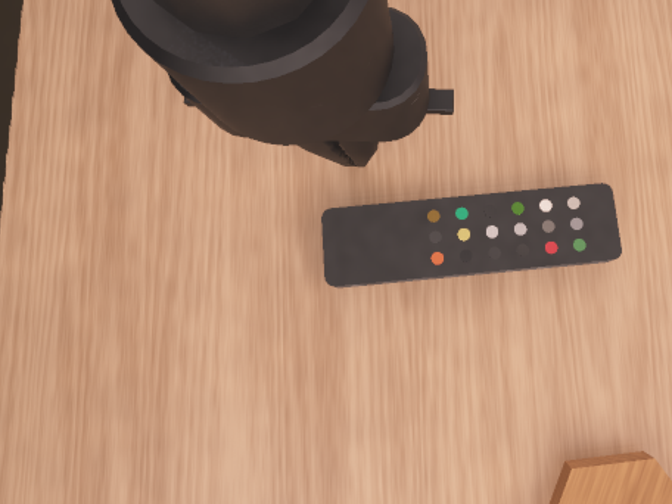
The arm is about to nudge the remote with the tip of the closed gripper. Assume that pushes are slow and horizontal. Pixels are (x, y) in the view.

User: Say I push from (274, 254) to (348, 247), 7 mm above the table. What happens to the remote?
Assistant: It slides along with almost no turn.
